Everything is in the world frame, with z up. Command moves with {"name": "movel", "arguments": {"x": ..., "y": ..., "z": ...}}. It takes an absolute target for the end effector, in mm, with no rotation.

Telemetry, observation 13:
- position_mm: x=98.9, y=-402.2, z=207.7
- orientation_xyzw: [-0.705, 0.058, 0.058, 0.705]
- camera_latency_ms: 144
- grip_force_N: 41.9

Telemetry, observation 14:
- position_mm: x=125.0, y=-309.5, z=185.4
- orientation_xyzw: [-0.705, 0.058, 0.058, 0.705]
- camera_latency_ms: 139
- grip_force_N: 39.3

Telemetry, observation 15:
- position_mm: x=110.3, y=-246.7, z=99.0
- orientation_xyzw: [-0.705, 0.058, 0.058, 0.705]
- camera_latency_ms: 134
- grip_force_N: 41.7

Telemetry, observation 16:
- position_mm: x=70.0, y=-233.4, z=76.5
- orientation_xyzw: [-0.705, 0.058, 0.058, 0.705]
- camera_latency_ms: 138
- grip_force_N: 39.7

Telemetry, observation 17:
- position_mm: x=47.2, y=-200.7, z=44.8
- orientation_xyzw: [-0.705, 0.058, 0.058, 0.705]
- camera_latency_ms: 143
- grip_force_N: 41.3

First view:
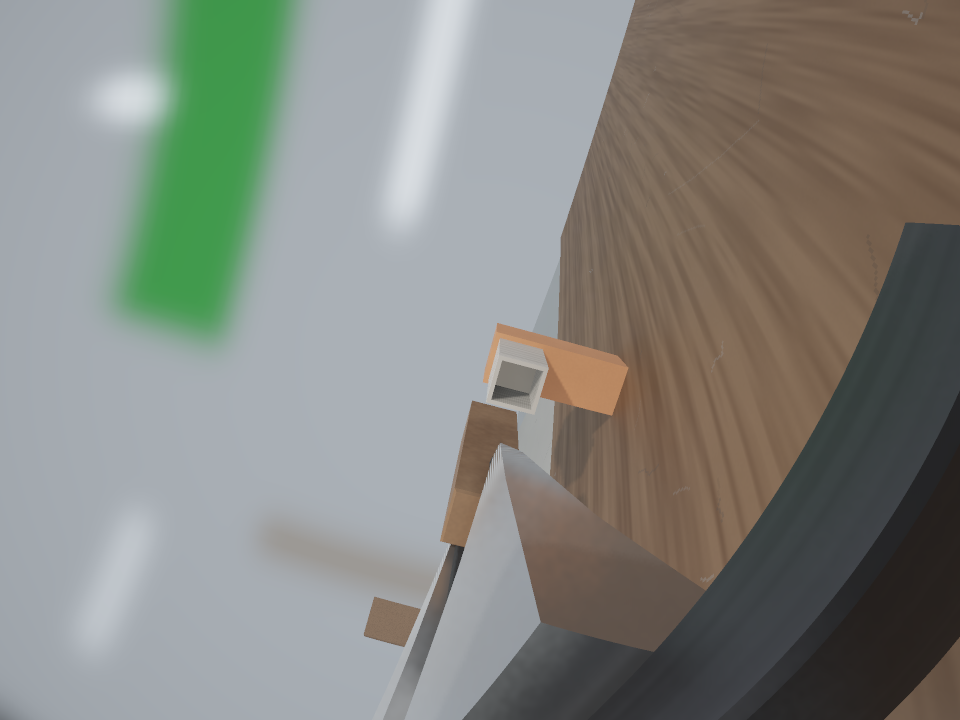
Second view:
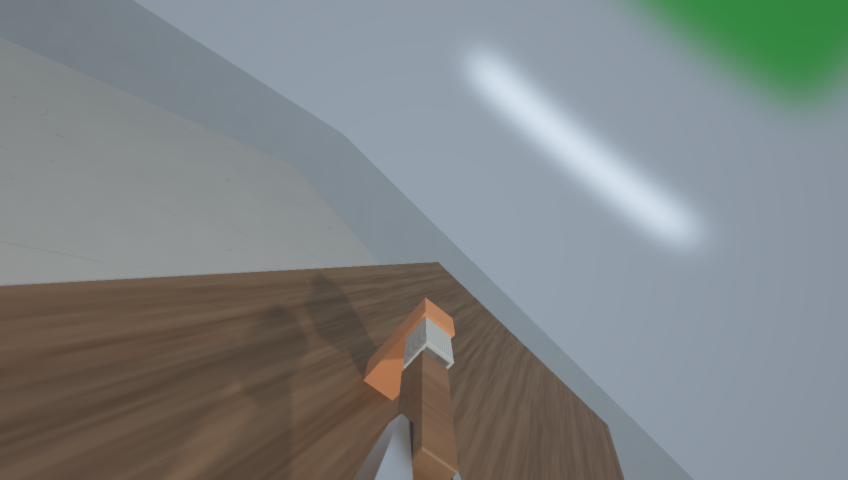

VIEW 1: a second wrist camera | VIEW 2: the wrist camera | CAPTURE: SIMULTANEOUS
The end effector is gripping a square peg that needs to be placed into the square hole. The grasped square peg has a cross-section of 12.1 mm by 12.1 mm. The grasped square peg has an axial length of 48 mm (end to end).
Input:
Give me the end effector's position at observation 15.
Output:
x=110.3, y=-246.7, z=99.0
